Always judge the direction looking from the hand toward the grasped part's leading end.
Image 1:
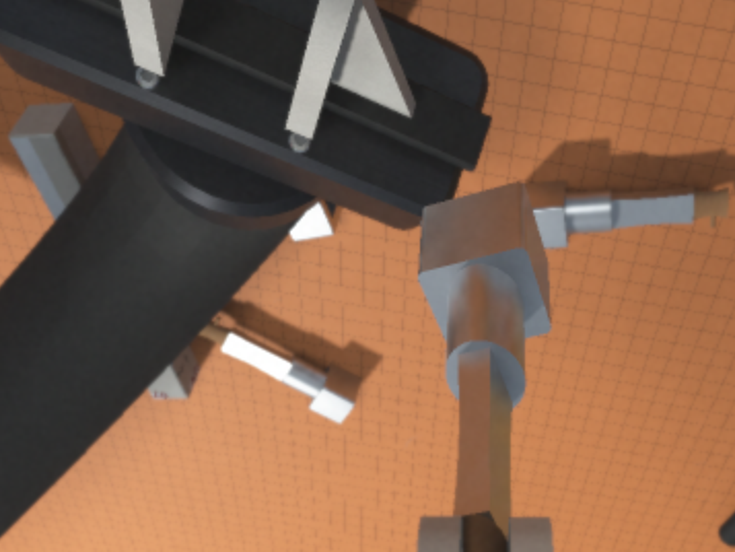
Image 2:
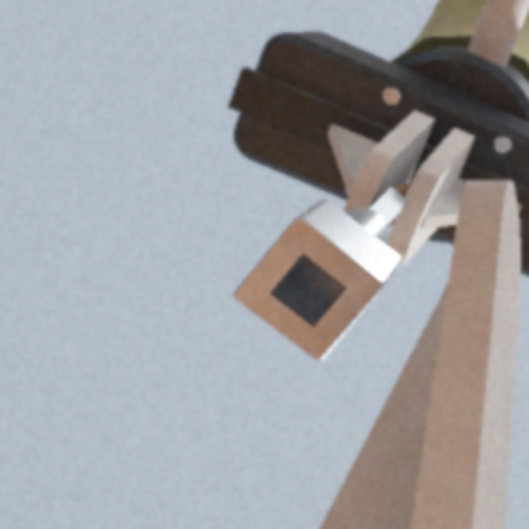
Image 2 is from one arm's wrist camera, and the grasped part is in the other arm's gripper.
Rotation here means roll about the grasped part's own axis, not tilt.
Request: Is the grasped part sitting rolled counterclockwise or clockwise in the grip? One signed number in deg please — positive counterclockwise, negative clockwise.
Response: 17

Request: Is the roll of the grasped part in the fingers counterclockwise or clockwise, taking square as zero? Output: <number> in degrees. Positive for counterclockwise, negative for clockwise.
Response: 17

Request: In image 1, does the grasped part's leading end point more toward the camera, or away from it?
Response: Away
